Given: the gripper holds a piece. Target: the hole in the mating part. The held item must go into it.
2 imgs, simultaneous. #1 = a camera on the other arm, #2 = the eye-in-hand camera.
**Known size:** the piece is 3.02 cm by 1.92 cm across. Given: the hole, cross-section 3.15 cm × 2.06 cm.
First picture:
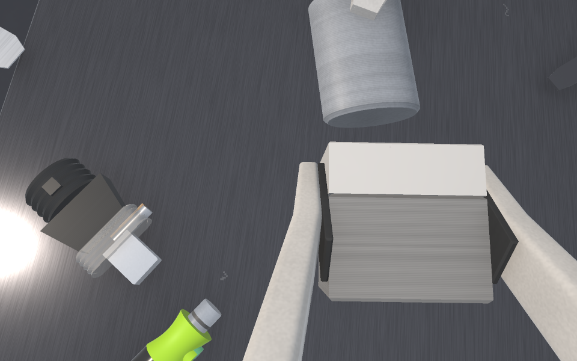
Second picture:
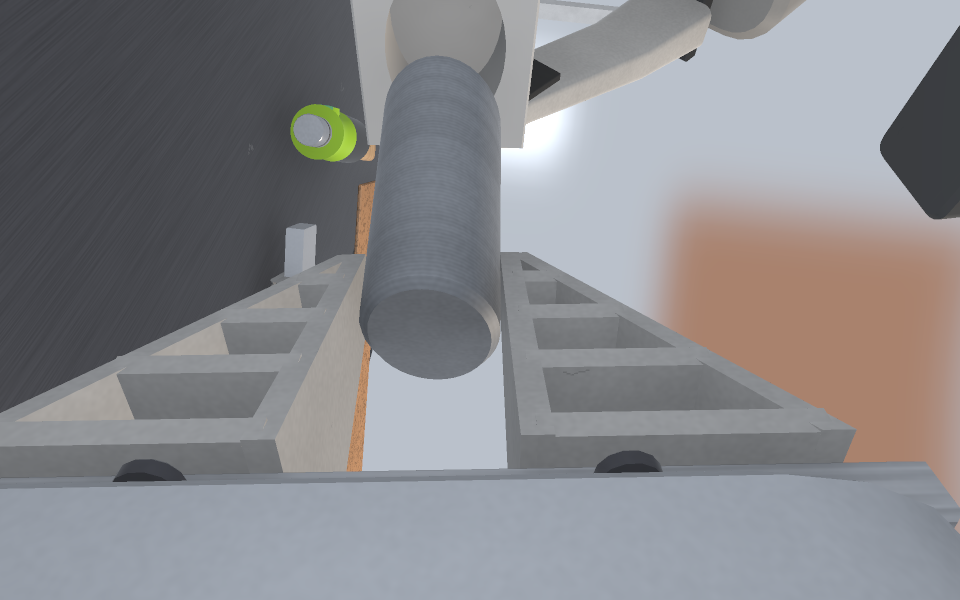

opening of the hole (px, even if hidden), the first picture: [391, 155]
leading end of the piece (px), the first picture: [372, 118]
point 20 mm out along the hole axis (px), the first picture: [389, 92]
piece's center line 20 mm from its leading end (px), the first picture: [362, 58]
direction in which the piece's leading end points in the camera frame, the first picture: [0.11, 0.98, -0.19]
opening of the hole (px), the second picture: [445, 53]
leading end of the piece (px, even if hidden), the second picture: [443, 123]
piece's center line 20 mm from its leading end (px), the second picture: [437, 221]
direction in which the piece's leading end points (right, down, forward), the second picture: [0.01, -0.87, 0.50]
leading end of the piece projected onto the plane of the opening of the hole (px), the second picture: [444, 81]
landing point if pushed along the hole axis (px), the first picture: [372, 155]

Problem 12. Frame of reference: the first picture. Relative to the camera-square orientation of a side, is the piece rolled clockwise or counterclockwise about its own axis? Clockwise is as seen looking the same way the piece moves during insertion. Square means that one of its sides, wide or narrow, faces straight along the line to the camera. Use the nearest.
counterclockwise

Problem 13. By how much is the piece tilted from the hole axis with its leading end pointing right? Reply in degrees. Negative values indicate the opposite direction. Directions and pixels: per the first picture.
+8

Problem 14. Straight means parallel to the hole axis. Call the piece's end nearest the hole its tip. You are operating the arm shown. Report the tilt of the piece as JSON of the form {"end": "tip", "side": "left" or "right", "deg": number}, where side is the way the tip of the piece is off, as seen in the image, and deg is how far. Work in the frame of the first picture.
{"end": "tip", "side": "right", "deg": 8}

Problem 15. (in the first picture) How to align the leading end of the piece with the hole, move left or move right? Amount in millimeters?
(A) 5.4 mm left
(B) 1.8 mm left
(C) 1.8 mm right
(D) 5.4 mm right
D

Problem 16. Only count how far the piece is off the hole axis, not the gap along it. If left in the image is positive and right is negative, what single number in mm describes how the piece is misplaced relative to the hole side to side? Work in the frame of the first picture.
+5.4 mm

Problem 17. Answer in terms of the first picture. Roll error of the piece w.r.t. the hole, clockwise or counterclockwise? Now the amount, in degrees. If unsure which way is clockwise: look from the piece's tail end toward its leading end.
3° counterclockwise
